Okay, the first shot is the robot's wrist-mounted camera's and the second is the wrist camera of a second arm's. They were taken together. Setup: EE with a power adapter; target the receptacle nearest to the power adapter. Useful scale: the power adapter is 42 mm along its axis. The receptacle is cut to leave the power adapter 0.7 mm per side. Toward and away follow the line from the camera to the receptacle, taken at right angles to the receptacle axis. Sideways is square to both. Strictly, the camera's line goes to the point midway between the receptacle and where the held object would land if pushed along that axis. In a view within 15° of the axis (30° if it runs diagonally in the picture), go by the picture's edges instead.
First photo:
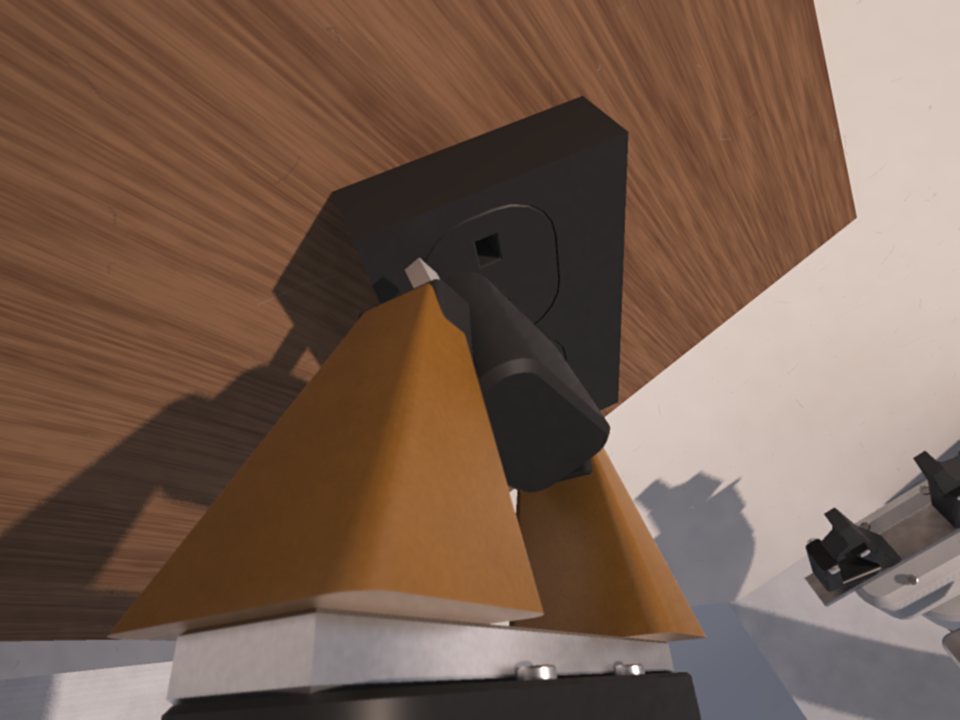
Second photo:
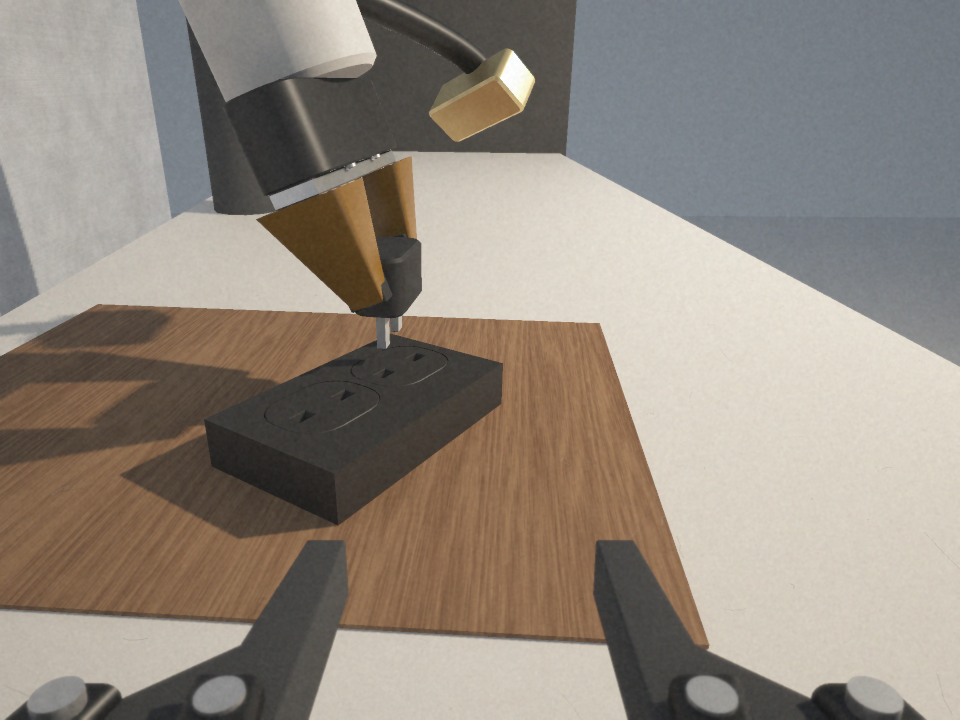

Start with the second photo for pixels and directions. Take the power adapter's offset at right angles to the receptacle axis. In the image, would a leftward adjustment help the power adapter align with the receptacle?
No

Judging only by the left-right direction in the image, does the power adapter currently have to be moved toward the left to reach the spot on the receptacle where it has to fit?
No

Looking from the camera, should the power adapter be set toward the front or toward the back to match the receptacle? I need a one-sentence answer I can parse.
It should be set toward the front.

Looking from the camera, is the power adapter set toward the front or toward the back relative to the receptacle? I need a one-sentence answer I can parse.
It is set toward the back.

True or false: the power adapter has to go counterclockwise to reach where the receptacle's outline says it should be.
False.
